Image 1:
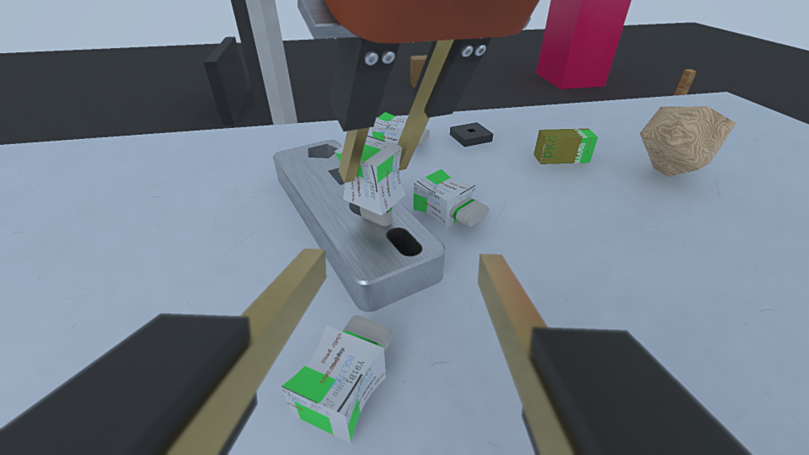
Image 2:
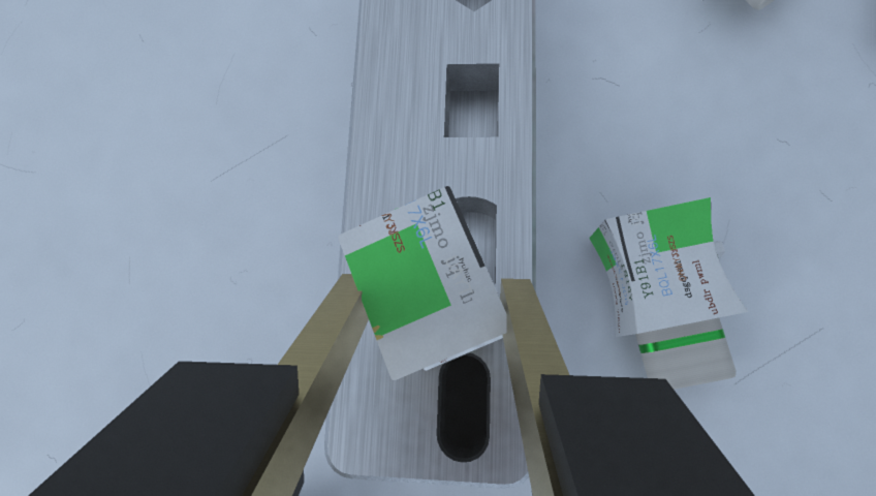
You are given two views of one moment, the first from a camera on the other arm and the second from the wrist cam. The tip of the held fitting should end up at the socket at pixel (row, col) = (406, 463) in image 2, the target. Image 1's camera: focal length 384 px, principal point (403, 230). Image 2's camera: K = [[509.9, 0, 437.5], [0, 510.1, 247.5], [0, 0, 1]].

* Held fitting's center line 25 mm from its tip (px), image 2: (443, 294)
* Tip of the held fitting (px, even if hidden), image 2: (454, 300)
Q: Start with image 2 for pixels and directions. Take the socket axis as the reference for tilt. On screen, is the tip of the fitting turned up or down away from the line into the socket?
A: up
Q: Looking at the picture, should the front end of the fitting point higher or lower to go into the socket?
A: lower
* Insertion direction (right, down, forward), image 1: [0.01, 0.79, 0.62]
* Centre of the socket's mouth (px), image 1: (403, 241)
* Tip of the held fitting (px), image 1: (376, 217)
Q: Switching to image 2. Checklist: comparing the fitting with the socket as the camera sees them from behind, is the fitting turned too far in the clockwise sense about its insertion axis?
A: No
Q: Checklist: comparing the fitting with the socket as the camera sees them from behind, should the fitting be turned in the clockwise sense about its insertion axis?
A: Yes
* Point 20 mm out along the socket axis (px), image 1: (403, 218)
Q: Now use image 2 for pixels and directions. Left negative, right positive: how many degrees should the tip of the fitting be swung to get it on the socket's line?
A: -4°
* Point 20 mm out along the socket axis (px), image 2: (460, 412)
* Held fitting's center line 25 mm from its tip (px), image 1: (373, 190)
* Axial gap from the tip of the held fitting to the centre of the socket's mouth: 0.7 mm
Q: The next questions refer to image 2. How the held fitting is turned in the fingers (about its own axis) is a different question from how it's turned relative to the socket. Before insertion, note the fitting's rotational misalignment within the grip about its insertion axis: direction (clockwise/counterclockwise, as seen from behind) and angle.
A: Counterclockwise, 25°
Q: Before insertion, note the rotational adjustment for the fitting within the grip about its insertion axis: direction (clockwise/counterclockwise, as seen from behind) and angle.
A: Clockwise, 25°
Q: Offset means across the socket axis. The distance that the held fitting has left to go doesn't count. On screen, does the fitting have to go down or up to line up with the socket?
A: Down
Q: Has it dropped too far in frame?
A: No
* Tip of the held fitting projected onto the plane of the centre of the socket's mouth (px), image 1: (376, 218)
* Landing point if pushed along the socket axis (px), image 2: (454, 300)
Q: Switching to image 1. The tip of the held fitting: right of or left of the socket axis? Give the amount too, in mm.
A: Left, 19.1 mm
